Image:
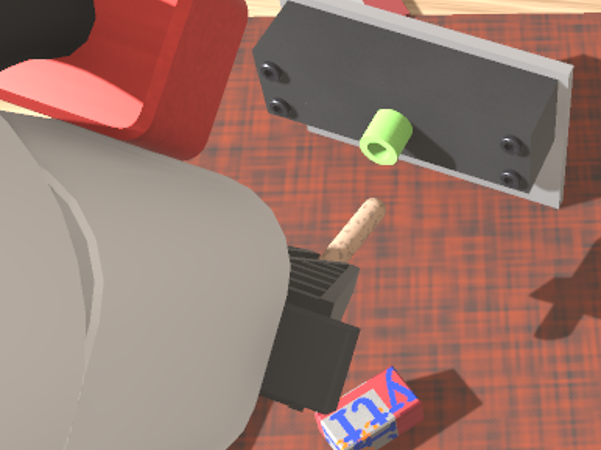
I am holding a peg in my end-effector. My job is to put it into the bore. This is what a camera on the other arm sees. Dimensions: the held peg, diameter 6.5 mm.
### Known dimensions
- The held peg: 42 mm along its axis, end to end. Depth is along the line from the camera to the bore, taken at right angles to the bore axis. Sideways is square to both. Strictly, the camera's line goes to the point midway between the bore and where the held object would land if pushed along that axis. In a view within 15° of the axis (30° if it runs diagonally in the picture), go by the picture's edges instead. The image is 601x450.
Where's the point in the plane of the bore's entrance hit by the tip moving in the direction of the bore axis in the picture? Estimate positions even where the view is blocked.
(405, 158)
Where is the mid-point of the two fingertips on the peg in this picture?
(329, 270)
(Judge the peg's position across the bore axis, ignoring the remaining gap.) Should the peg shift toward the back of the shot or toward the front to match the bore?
Toward the back
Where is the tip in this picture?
(380, 201)
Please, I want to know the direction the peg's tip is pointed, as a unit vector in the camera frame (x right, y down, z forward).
[0.48, -0.74, 0.48]
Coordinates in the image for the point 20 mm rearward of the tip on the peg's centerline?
(338, 253)
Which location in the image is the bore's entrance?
(378, 150)
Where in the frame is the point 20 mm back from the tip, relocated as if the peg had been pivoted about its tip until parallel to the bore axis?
(349, 257)
